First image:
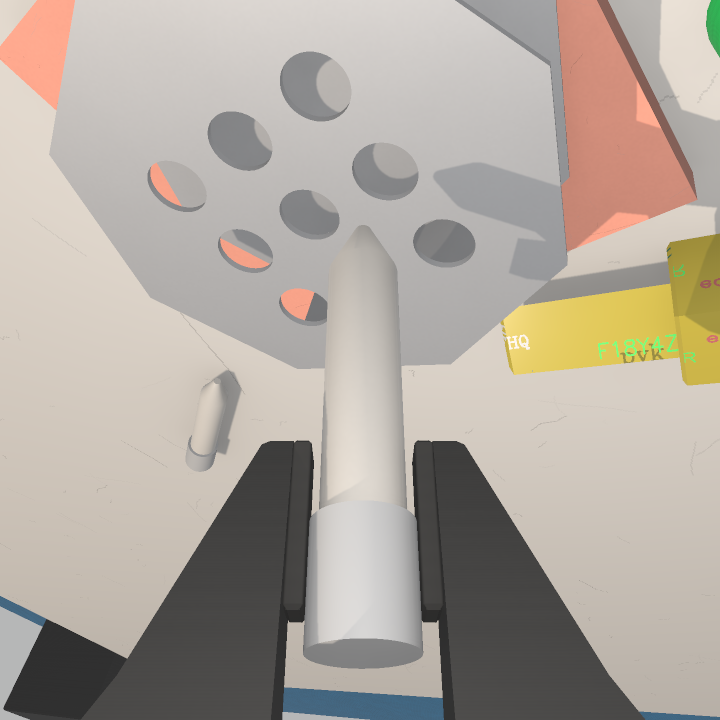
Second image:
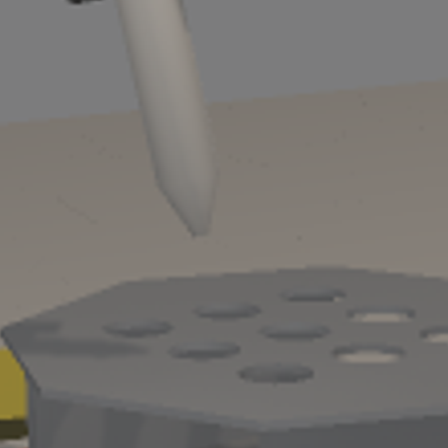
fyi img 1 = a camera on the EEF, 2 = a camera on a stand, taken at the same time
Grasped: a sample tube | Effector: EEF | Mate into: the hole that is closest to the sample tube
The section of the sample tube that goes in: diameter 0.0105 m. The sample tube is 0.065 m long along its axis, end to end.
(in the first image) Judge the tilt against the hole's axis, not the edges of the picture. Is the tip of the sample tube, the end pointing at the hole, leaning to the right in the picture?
No

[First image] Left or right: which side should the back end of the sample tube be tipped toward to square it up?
Left

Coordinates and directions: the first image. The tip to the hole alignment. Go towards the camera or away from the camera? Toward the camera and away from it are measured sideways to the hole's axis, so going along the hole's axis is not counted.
Away

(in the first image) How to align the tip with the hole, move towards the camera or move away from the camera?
Away

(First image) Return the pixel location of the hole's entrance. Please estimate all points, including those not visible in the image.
[385, 172]

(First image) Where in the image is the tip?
[363, 231]

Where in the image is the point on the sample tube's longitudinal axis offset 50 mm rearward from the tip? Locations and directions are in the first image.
[363, 523]

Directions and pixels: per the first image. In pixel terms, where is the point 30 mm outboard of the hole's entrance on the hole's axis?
[350, 286]

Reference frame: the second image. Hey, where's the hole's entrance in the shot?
[204, 350]

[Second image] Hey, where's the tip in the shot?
[201, 235]

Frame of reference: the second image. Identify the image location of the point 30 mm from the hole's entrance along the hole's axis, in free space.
[200, 171]

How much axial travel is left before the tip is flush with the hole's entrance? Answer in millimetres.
20 mm

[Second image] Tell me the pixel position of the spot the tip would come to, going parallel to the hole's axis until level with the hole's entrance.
[203, 354]

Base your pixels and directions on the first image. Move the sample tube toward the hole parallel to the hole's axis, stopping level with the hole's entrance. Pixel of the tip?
[385, 158]

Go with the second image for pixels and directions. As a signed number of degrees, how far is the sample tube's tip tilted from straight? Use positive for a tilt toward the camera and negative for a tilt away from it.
+3°
